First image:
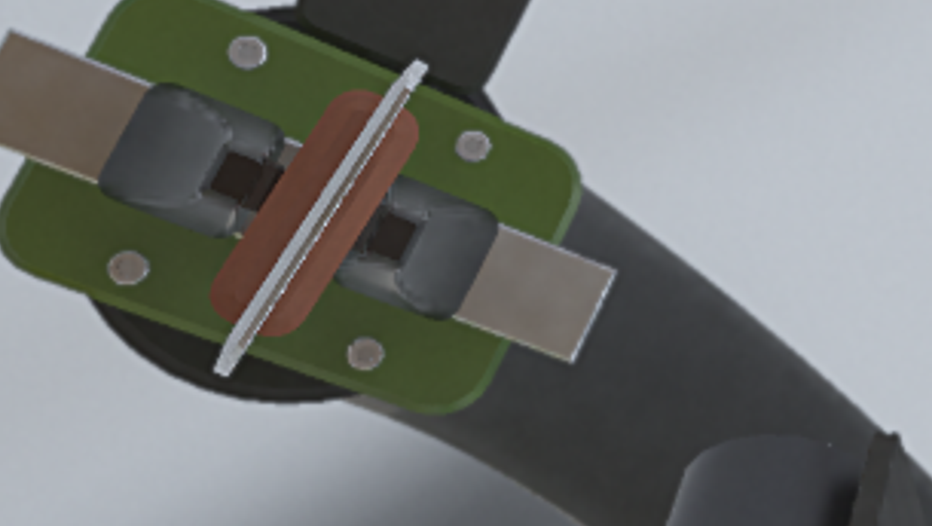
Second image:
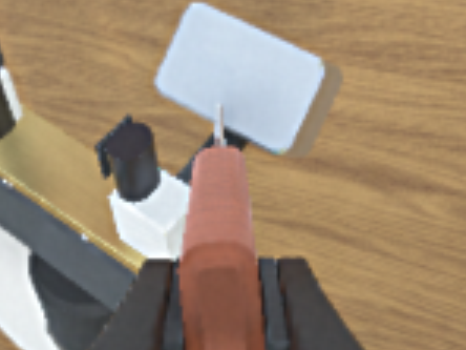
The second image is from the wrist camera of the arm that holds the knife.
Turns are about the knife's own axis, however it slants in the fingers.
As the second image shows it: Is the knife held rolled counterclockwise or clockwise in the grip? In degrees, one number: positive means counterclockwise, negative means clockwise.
5

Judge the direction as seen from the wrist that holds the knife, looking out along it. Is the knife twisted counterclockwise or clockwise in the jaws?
counterclockwise
